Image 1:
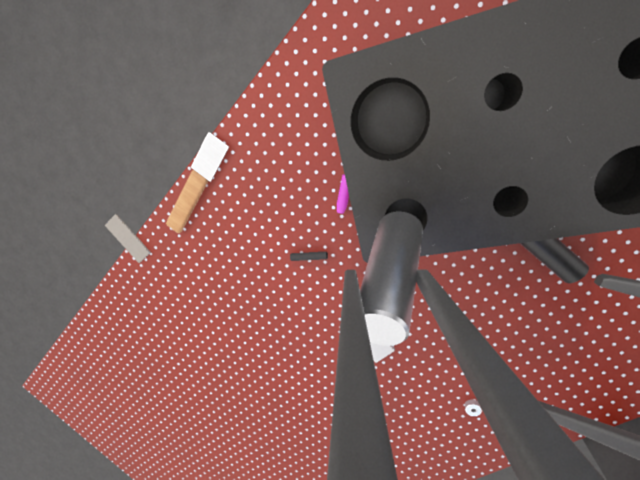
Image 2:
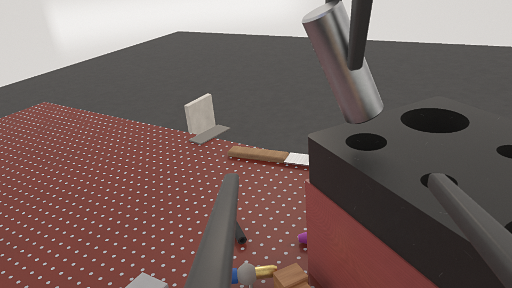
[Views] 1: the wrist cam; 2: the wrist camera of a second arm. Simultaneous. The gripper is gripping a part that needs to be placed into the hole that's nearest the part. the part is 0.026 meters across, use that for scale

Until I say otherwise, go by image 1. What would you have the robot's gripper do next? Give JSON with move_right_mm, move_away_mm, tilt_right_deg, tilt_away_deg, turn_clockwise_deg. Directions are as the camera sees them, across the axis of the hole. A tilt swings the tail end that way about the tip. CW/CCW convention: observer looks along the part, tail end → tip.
{"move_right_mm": 3.0, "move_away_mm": 0.0, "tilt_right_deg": 7, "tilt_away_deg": -21, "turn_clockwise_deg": 0}

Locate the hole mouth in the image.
(405, 219)

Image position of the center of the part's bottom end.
(400, 227)

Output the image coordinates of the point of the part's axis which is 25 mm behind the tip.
(394, 256)

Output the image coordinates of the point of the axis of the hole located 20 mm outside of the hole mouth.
(405, 228)

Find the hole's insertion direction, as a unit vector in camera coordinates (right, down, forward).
[0.22, -0.36, 0.91]

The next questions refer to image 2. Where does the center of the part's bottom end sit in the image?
(364, 114)

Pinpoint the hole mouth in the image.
(366, 141)

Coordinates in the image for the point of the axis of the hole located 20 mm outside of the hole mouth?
(367, 113)

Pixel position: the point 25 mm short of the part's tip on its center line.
(350, 81)

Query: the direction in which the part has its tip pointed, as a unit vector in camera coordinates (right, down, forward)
[0.45, 0.80, 0.38]

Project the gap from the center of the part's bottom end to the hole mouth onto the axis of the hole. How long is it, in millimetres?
19 mm

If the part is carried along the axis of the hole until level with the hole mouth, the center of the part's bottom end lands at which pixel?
(363, 139)

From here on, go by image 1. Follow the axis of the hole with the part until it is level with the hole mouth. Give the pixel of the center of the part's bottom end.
(400, 219)

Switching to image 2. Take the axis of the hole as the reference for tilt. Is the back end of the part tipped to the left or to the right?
left

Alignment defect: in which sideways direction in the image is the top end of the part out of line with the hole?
Left
